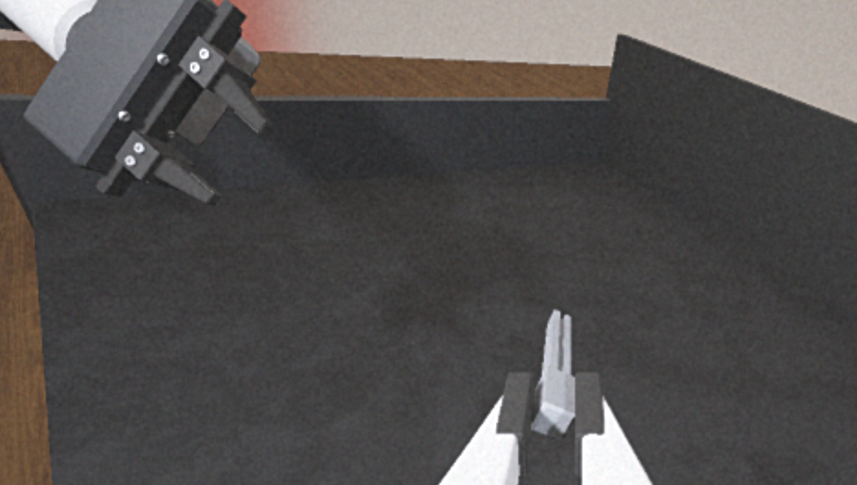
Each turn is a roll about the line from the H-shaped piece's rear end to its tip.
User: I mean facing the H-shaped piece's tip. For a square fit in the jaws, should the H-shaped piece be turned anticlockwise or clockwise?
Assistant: Clockwise
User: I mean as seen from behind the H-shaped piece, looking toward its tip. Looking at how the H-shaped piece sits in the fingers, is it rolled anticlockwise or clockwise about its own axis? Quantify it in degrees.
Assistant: Clockwise, 25°
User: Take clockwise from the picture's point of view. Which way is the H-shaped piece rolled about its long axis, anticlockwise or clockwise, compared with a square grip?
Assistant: Clockwise
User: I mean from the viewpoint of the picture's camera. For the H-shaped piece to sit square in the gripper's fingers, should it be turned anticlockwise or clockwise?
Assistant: Anticlockwise
